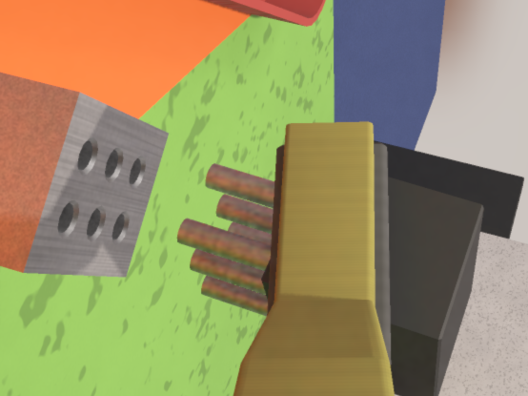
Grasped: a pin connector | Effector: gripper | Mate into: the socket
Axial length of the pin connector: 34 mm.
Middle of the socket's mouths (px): (105, 194)

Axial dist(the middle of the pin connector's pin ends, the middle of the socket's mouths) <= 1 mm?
No
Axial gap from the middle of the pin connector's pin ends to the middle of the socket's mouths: 15 mm
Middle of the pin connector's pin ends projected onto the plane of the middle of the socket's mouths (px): (105, 203)

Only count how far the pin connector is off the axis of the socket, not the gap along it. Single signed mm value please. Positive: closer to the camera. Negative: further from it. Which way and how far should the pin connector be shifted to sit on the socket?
1

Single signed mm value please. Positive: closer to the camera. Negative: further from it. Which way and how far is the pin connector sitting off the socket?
-1

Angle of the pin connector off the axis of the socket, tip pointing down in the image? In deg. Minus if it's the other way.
-2

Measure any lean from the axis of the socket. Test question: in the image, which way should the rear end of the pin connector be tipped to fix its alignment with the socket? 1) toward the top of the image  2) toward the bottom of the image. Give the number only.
1

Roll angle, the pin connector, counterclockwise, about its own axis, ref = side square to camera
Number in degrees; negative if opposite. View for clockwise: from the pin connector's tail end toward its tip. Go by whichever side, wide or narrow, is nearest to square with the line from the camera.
-21

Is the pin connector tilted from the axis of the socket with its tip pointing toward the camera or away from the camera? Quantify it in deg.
Away, 1°

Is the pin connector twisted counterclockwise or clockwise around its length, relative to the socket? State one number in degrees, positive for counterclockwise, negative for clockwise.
-23

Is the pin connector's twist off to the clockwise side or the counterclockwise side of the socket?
clockwise
